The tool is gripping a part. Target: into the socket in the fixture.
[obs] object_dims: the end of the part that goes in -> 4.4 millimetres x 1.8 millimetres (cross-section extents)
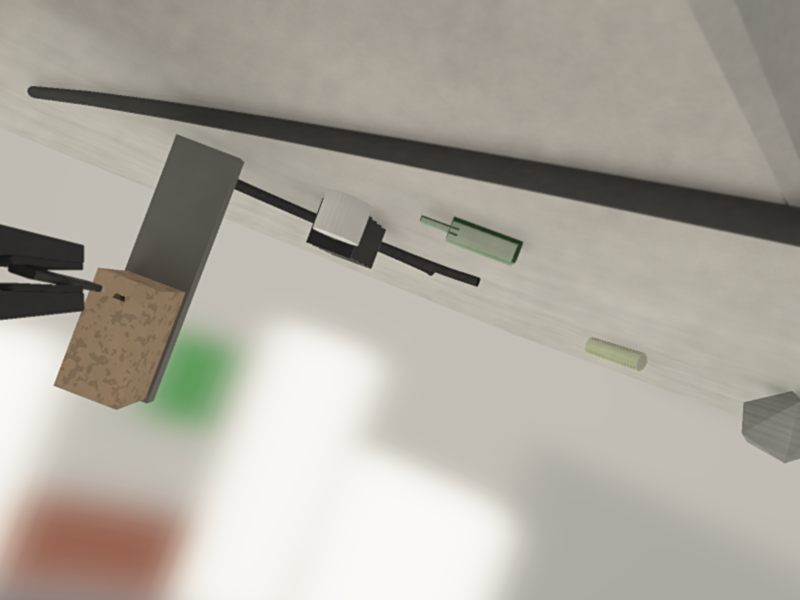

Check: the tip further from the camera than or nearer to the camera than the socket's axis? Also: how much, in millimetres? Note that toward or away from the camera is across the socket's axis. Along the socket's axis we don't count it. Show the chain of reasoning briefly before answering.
Tip at [98, 287], socket at [119, 297]
Gap along the axis ≈ 15.3 mm
Pushed straight in, it lands at [123, 288]
Its miss has a component of 4.1 px nearer to the camera
Scale that way ≈ 2.74 px/mm
Offset = 4.1 / 2.74 = 1.5 mm
Answer: 1.5 mm nearer
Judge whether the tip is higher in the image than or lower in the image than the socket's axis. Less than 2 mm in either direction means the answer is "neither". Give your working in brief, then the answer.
Tip at [98, 287], socket at [119, 297]
Gap along the axis ≈ 15.3 mm
Pushed straight in, it lands at [123, 288]
Its miss has a component of 8.7 px toward the top of the picture
Scale that way ≈ 2.74 px/mm
Offset = 8.7 / 2.74 = 3.2 mm
Answer: Higher
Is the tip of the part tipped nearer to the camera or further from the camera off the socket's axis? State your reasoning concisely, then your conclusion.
Tip at [98, 287]
30 mm back along its center line: [58, 279]
If it were straight, that would be at [33, 284]
The difference has a component of 23.3 px nearer to the camera
At about 3.62 px/mm, that's 23.3 / 3.62 = 6.4 mm
Its tail end leans asin(6.4 / 30) = 12° that way, so its tip points further from the camera
Answer: Further
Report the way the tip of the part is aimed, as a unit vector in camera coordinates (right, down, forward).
[-0.22, 0.05, 0.97]
